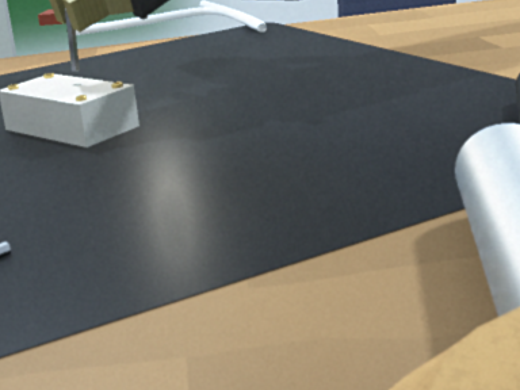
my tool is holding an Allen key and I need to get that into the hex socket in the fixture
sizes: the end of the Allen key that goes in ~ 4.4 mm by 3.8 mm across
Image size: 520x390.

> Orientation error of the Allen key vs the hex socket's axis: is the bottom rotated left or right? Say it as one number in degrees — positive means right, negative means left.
-3.0

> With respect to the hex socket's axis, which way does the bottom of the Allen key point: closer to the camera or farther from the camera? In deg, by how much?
Unclear from this view: probably between 18.0° closer and 12.0° farther. I'd look again from closer, or from another side.

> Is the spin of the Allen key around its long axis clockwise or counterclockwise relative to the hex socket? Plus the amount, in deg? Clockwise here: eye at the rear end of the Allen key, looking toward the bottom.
Can't tell exactly from this view: somewhere between 34.0° clockwise and 35.0° counterclockwise. A closer look or another angle would help.

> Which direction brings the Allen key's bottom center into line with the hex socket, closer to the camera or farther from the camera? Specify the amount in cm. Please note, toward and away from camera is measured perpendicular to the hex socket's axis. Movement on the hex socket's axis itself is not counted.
Can't tell exactly from this view: probably between 0.70 cm closer and 0.50 cm farther. I'd look again from closer, or from another side.

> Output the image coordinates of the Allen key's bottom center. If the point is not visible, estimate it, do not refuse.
[75, 70]

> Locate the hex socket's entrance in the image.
[76, 84]

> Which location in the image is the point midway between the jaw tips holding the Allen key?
[63, 11]

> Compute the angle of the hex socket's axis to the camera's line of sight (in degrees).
76.6°

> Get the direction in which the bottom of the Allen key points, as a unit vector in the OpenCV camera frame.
[0.06, 0.93, 0.35]

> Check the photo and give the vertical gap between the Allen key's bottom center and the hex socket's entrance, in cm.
0.71 cm

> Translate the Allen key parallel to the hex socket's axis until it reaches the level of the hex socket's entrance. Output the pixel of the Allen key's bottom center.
[77, 84]
